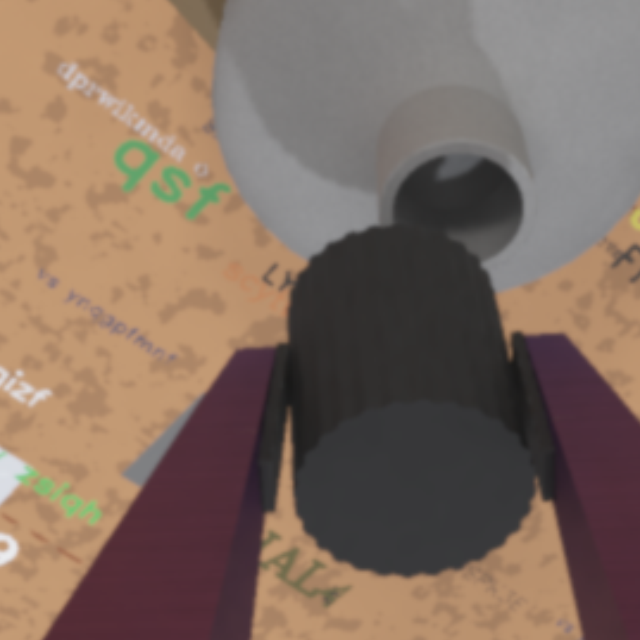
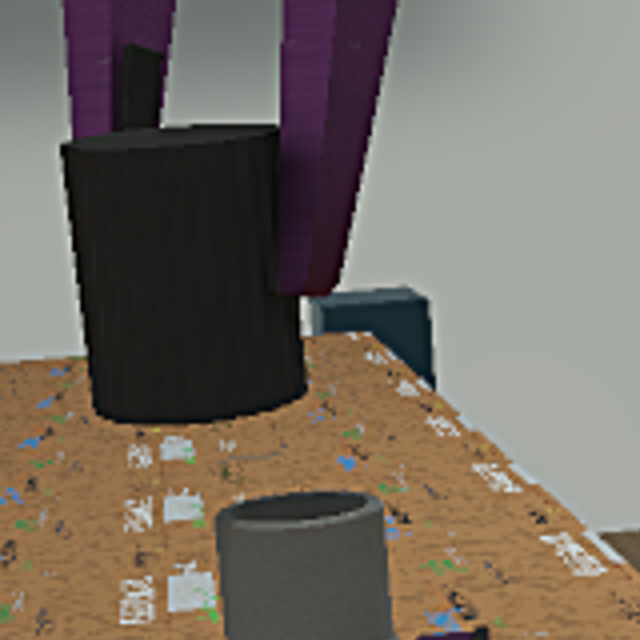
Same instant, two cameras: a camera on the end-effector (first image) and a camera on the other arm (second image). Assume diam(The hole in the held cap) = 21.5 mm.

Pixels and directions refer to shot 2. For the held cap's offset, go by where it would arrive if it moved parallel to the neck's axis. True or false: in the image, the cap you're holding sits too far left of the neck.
True
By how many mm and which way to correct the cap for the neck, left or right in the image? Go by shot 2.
10 mm right
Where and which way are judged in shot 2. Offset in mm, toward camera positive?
-2 mm
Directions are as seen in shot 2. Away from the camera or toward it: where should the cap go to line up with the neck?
Toward it
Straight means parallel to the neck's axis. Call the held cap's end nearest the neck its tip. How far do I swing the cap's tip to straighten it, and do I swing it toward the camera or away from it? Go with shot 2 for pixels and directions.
5°, toward the camera
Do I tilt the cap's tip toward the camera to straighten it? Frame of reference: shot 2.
Yes.
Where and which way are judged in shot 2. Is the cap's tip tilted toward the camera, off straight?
No.
